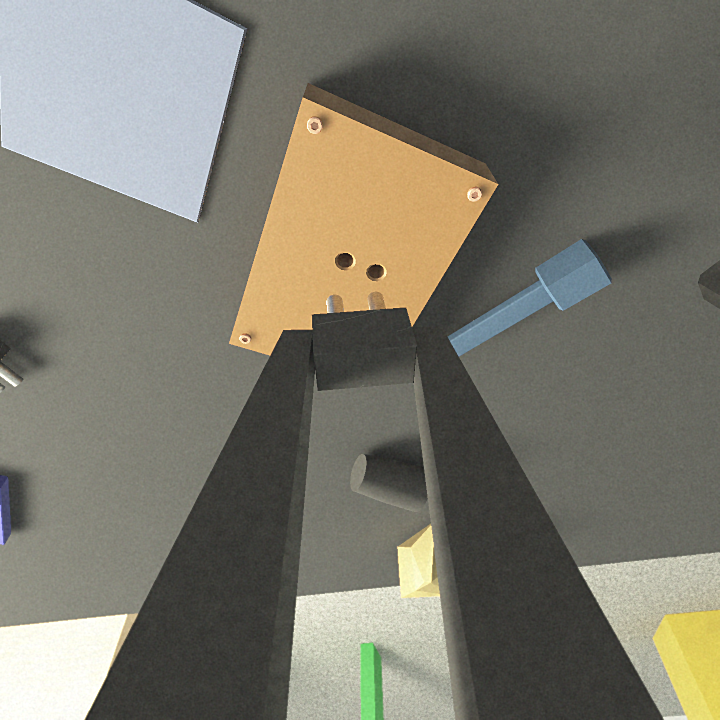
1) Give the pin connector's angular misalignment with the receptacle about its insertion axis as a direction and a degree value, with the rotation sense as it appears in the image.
anticlockwise 24 deg
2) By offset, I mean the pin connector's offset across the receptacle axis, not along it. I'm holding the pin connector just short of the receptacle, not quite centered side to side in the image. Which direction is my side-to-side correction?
Rightward.
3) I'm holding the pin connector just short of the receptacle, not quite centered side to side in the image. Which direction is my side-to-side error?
Leftward.
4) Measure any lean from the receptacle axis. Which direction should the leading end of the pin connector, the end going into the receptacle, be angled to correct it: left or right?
right
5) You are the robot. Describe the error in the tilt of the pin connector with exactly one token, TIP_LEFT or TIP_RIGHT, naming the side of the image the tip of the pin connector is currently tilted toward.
TIP_LEFT
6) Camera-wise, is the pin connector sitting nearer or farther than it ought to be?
nearer
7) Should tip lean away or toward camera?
away
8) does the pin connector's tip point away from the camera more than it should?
no
